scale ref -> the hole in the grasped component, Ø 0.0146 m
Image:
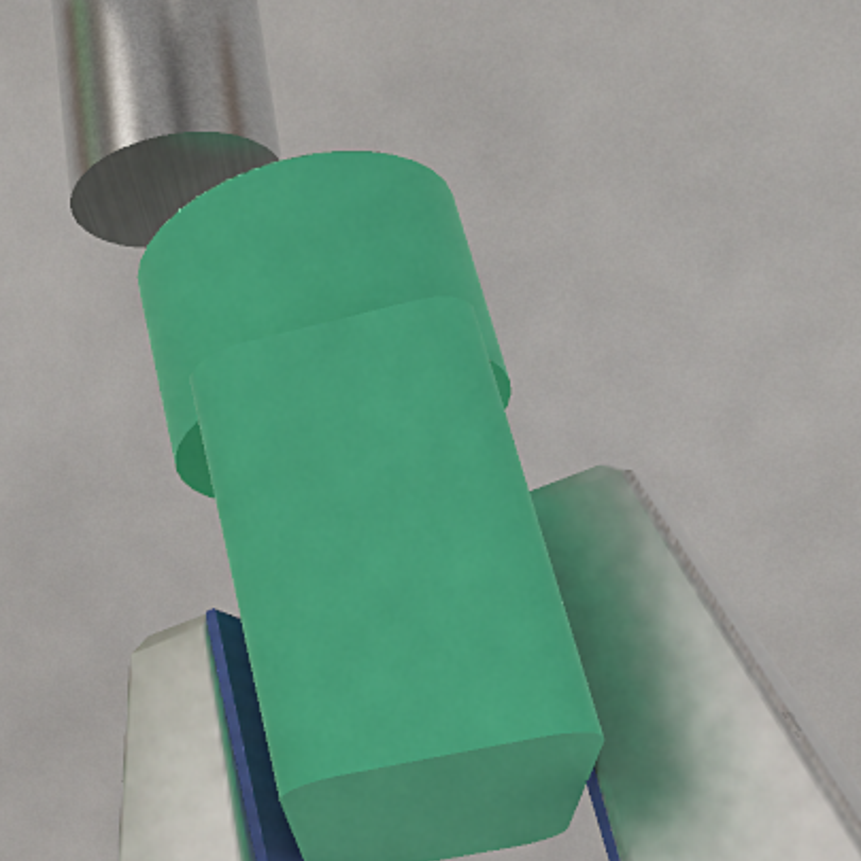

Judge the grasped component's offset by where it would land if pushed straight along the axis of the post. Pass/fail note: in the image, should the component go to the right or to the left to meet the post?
To the left
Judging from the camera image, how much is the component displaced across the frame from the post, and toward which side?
6.5 mm toward the right
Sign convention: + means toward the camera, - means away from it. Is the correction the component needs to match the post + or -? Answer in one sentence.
The correction is -.
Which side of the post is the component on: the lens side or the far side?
the lens side
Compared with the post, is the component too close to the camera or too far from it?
Too close
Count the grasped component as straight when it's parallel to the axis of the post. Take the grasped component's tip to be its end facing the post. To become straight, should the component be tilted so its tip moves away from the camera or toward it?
It should be tilted so its tip moves toward the camera.
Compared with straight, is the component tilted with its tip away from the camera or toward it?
It's tilted with its tip away from the camera.
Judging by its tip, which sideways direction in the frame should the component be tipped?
Right
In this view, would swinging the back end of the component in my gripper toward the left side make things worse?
No
